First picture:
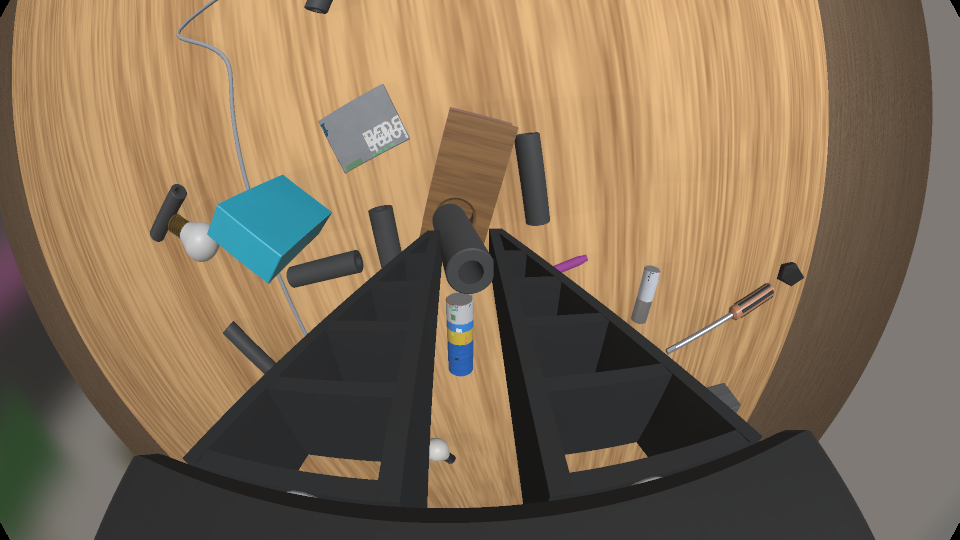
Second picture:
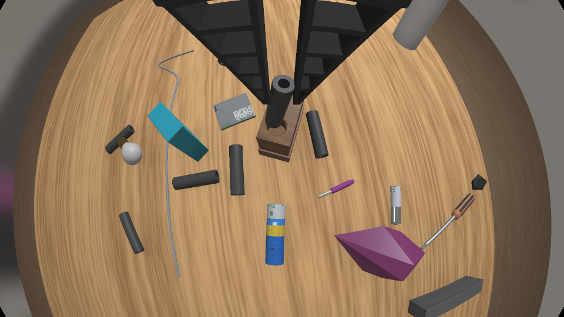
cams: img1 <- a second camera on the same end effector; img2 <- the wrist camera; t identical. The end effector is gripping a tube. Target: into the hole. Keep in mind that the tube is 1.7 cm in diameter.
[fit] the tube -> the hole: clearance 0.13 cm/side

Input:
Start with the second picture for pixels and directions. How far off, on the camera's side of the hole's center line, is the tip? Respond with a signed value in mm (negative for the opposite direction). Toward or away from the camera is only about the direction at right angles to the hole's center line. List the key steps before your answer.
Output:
The second picture: tip at (273, 120), hole at (276, 126)
The first picture: tip at (449, 220), hole at (455, 218)
Let g be the gap along the axis, d the offset away from the second picture's camera, and s the offset to the right in the second picture
s ≈ -2.5 mm
In the second picture it looks 5.8 mm out along the axis: 0.41 g + 0.91 d + 0.01 s = 5.8
In the first picture it looks 1.2 mm out along the axis: 0.3 g - 0.94 d - 0.16 s = 1.2
Solving: g = 9.4 mm, d = 2.2 mm
So: -2.2
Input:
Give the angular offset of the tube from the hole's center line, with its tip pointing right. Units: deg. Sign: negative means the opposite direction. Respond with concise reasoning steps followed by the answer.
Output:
Tip at (273, 120)
50 mm back along its center line: (281, 91)
If it were straight, that would be at (271, 91)
The difference has a component of 10.3 px right
At about 1.34 px/mm, that's 10.3 / 1.34 = 7.7 mm
Its tail end leans asin(7.7 / 50) = 9° that way, so its tip points left
So: -9
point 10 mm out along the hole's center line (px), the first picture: (454, 224)
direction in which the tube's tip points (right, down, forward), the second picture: [-0.16, 0.26, 0.95]
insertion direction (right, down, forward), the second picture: [0.00, 0.26, 0.97]
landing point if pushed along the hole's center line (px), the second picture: (273, 124)
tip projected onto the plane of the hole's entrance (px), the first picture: (450, 214)
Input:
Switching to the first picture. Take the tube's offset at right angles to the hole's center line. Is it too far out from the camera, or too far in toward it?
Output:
Too far in toward the camera, 1.6 mm.
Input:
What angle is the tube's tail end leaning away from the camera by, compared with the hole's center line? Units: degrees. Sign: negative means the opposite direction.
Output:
-1
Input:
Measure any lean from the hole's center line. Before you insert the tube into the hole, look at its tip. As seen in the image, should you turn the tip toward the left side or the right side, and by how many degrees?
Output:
The right side, 9 degrees
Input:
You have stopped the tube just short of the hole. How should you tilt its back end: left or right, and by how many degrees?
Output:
Left, 9°
